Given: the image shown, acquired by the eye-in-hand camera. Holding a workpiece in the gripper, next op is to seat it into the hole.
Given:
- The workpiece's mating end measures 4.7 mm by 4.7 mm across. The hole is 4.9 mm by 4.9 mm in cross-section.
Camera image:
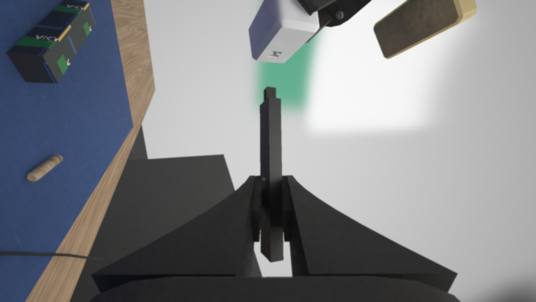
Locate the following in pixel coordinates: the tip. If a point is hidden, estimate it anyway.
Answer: (269, 88)

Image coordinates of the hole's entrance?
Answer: (274, 54)

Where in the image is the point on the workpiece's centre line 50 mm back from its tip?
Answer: (270, 193)

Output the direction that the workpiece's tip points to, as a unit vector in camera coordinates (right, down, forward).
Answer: [-0.01, -0.99, 0.11]

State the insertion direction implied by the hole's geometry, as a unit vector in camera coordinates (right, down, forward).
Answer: [-0.13, -0.99, 0.02]

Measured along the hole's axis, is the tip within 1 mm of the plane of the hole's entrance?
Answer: no

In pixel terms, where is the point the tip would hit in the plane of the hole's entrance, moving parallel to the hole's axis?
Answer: (265, 55)

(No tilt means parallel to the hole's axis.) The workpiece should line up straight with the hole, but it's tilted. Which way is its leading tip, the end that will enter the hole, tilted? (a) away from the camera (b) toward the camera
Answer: a

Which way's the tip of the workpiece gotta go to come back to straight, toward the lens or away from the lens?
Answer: Toward

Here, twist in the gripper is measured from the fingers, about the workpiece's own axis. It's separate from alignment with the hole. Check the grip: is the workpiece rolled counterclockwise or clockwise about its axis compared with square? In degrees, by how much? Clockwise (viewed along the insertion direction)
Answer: Hard to tell from this view: probably between 52° clockwise and 3° clockwise. A closer look or another angle would help.

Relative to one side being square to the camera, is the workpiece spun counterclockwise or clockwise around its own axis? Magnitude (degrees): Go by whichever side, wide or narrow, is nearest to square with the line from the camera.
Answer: Unclear from this view: probably between 36° clockwise and 13° counterclockwise. A closer look or another angle would help.

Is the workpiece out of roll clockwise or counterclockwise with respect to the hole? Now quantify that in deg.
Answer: Unclear from this view: probably between 31° clockwise and 18° counterclockwise. I'd look again from closer, or from another side.
